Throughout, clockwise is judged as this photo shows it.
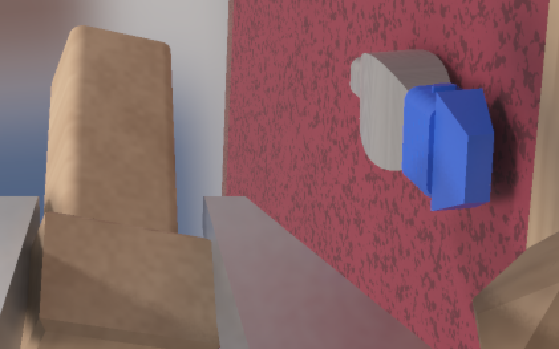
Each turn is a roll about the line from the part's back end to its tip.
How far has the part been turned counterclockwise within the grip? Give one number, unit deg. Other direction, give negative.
-17
